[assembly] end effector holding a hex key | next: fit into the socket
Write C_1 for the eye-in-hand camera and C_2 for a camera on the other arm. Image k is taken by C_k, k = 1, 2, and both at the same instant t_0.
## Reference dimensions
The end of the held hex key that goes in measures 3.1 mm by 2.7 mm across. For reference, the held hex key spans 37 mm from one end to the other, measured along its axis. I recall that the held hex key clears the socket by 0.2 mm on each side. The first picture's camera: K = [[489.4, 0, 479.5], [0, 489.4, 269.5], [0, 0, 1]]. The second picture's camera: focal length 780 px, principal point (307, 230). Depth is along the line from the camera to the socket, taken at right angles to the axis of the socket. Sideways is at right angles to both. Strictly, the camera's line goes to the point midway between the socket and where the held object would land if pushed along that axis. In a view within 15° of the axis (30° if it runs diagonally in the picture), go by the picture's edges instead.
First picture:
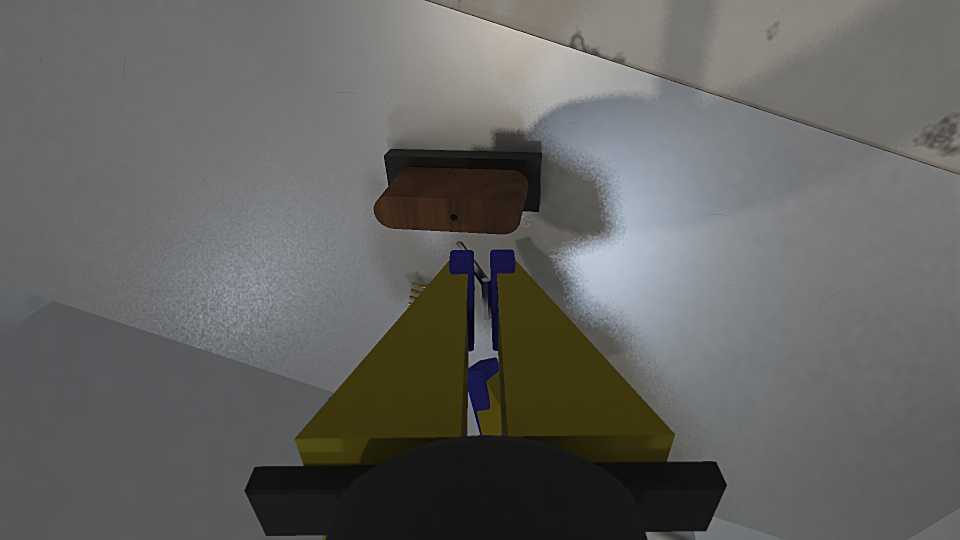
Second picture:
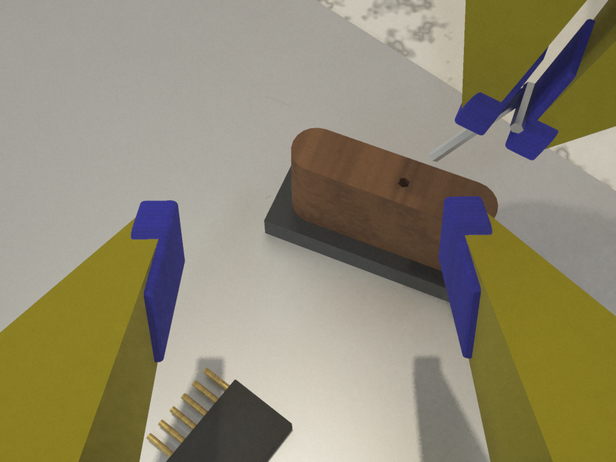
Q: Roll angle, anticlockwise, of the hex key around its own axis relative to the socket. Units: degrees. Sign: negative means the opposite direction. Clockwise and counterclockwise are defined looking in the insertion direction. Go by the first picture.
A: -2

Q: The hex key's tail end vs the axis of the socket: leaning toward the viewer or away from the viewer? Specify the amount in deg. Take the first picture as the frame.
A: toward, 20°

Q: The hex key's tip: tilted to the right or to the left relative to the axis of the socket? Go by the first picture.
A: left
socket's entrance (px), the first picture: (454, 217)
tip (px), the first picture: (458, 244)
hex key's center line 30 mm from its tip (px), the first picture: (481, 276)
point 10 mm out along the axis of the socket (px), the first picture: (448, 229)
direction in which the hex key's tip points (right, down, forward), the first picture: [-0.28, -0.40, 0.87]
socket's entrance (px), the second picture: (403, 182)
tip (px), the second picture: (433, 157)
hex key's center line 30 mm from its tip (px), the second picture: (511, 103)
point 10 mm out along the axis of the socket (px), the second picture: (408, 164)
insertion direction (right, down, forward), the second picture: [-0.01, 0.45, 0.89]
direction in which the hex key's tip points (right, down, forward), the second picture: [-0.48, 0.35, 0.81]
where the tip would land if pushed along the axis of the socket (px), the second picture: (423, 193)
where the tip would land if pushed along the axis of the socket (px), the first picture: (468, 220)
